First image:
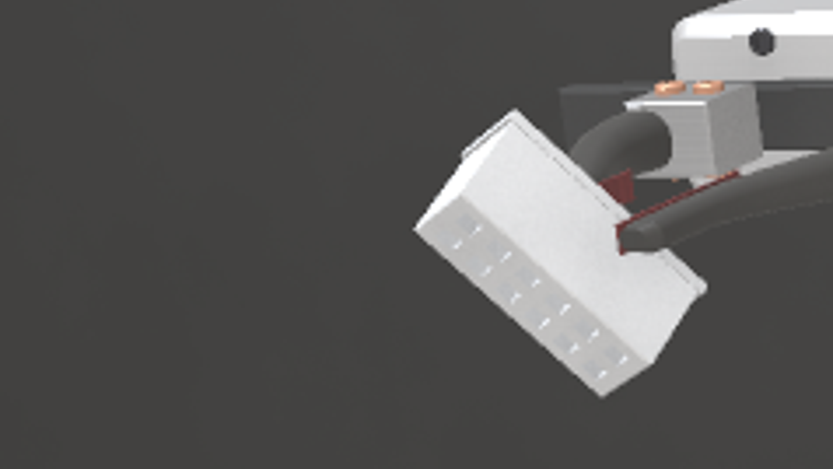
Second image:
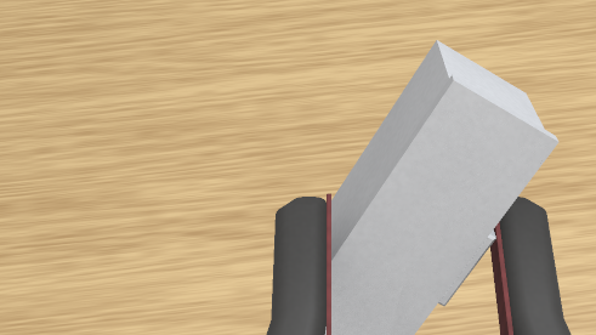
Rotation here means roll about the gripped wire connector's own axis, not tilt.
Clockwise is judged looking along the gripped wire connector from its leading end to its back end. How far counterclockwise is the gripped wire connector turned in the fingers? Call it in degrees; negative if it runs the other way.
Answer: +31

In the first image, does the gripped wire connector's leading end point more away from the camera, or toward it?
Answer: toward

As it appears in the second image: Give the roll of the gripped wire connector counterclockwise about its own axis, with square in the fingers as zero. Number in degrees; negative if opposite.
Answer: -31

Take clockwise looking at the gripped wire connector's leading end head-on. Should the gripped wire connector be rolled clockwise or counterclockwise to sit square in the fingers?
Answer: clockwise

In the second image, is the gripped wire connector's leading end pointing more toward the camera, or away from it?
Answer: away

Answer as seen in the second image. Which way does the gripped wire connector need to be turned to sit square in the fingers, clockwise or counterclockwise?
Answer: counterclockwise
